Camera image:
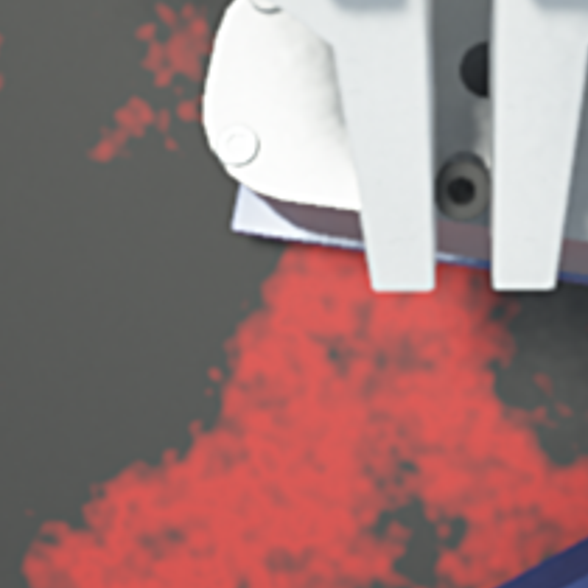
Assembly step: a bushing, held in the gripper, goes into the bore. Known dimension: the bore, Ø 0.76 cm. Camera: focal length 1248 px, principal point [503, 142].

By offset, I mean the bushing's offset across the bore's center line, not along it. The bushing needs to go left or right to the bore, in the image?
Right
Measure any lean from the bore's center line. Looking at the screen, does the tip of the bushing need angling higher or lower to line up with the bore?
Lower
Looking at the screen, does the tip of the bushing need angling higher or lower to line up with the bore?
Lower
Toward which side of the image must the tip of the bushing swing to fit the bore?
Right
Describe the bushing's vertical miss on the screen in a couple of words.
Too far down
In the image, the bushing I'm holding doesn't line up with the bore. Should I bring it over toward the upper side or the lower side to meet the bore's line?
upper
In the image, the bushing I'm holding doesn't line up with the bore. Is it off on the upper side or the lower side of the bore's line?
lower
